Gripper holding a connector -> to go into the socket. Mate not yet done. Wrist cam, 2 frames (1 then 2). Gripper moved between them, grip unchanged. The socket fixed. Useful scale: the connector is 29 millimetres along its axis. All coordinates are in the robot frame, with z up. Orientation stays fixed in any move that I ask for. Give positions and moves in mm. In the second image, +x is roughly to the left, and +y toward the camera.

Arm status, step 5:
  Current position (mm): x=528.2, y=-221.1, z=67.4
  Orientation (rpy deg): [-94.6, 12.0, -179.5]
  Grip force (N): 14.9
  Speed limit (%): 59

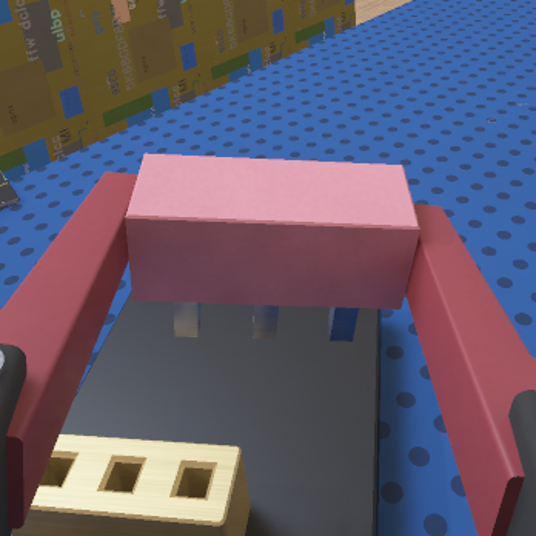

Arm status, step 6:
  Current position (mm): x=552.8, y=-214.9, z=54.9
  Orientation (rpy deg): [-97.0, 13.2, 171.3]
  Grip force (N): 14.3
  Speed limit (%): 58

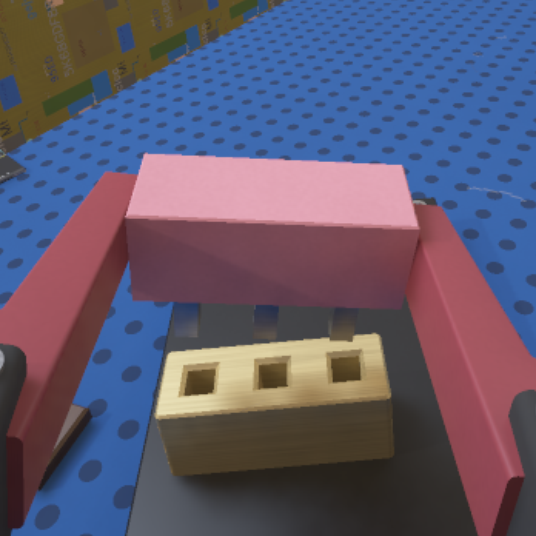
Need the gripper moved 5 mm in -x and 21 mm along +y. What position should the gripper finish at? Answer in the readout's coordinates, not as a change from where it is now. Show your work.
Now at x=552.8, y=-214.9, z=54.9
Move by x=-5.0, y=21.0, z=0.0
x: 552.8 - 5.0 = 547.8
y: -214.9 + 21.0 = -193.9
z: 54.9 + 0.0 = 54.9
Answer: x=547.8, y=-193.9, z=54.9
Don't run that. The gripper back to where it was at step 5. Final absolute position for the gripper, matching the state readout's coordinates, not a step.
x=528.2, y=-221.1, z=67.4
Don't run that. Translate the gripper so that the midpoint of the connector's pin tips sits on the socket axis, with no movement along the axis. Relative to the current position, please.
x=-0.1, y=0.5, z=0.0
